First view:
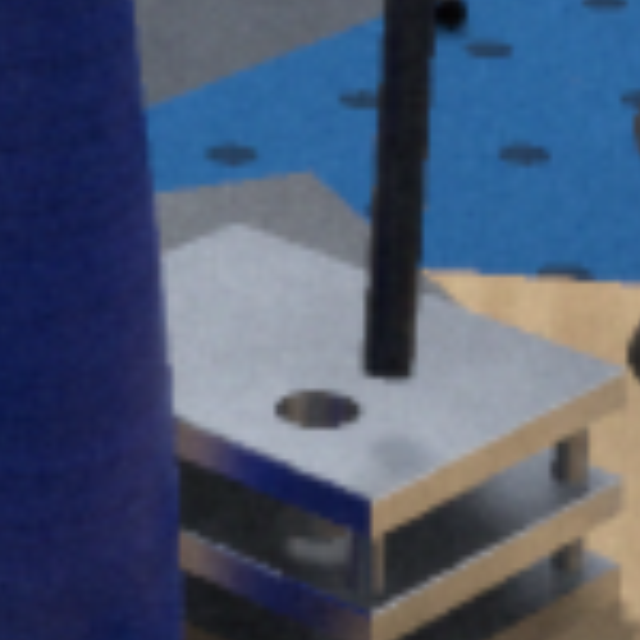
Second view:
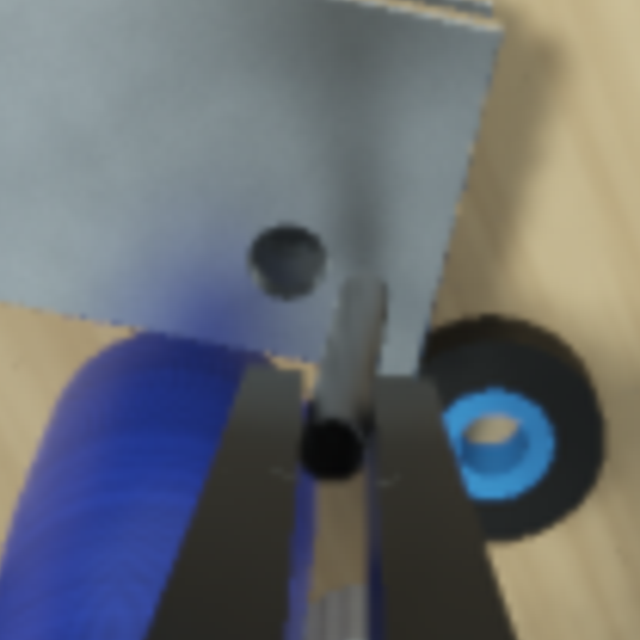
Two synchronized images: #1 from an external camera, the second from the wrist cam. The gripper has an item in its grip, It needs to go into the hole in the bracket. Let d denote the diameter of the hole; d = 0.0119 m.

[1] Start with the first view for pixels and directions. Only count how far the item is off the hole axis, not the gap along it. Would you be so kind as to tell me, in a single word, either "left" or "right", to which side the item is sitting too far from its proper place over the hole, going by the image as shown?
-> right
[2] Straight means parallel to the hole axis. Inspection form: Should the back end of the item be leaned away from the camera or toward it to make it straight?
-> The back end should be leaned 11° toward the camera.
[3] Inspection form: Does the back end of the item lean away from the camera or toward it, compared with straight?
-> The back end leans 11° away from the camera.
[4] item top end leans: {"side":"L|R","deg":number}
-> {"side":"R","deg":2}
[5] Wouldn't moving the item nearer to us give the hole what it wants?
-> No
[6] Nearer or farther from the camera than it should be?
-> nearer
